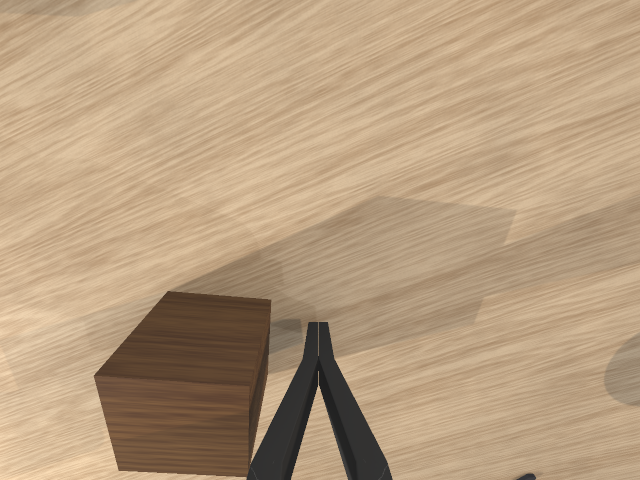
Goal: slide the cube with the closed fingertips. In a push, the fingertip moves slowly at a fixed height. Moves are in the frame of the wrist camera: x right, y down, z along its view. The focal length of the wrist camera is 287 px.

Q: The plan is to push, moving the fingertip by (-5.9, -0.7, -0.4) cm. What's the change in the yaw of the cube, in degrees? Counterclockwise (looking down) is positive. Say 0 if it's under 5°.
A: 24
